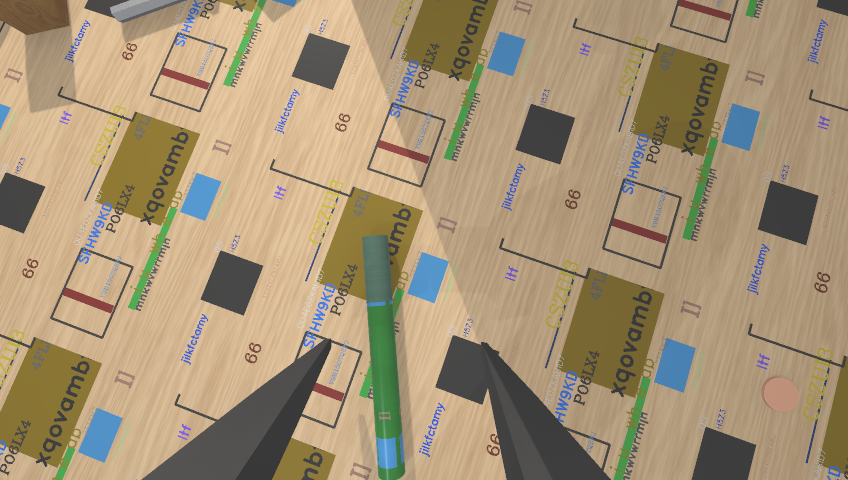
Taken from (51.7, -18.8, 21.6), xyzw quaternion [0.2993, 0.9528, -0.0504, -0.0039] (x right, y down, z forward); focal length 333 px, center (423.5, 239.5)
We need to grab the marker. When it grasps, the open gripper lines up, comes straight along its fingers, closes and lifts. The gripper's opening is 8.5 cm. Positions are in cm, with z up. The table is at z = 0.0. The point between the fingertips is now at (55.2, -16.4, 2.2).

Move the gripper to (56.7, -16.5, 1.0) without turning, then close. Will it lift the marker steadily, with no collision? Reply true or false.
true

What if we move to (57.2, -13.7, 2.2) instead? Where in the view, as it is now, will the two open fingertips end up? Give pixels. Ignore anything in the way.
(327, 403) and (479, 408)
